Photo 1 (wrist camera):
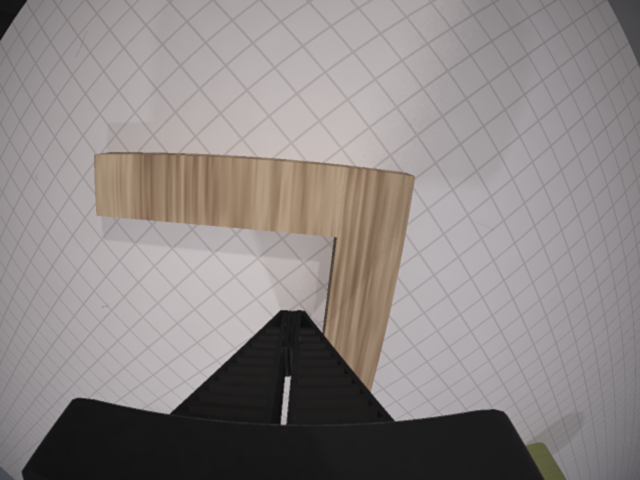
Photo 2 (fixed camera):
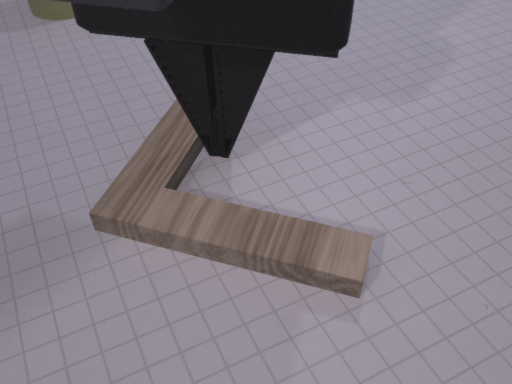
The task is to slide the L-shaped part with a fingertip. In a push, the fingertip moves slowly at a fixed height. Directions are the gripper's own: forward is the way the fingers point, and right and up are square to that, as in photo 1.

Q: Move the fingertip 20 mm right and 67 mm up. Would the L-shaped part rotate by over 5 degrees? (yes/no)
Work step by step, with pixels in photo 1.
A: The push goes from (293, 324) to (339, 179).
In photo 1, it goes mostly up.
The center of mass is at (292, 259).
The push's line passes right of the center of mass.
Pushing up, right of the center of mass, turns it counterclockwise.
Answer: yes
